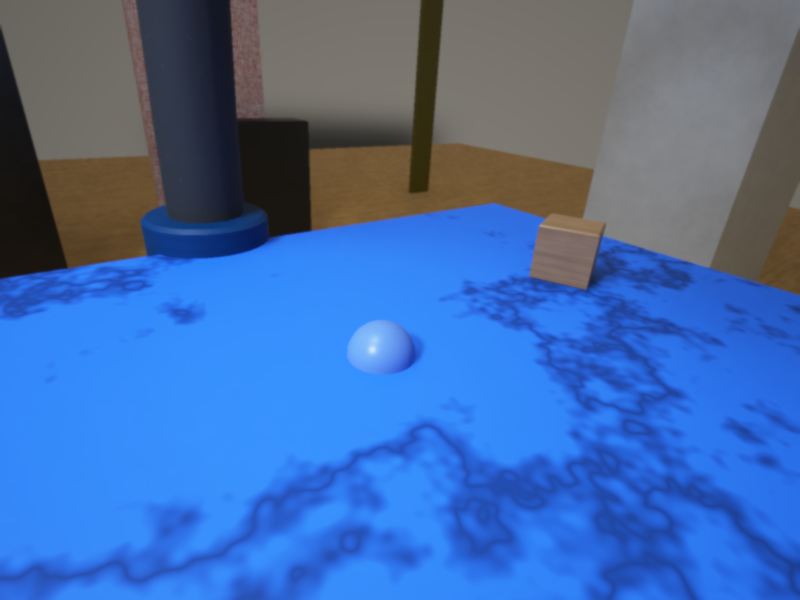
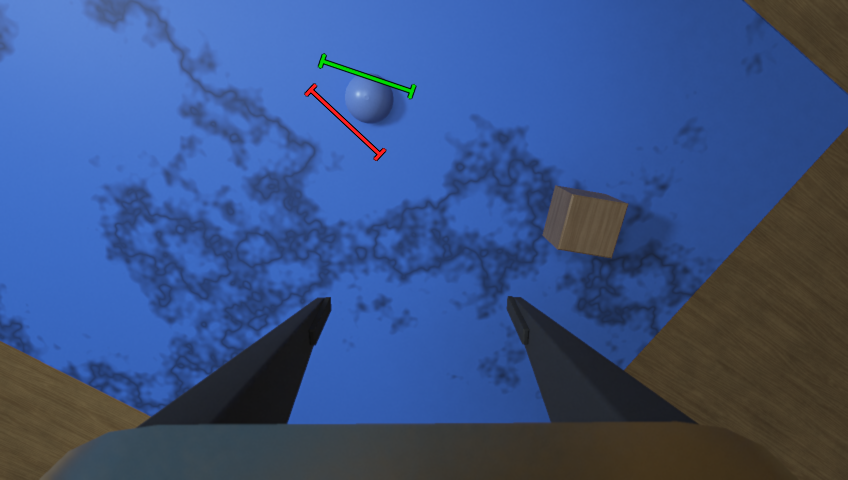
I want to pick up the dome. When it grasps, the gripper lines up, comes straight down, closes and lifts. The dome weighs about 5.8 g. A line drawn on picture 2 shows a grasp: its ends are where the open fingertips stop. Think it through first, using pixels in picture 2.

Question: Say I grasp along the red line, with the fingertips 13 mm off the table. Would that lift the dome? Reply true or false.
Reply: Open fingertips: [310, 89] and [379, 154]
Way in: clear.
Between the pads: nothing. They close 9 mm to the side of it.
Answer: false
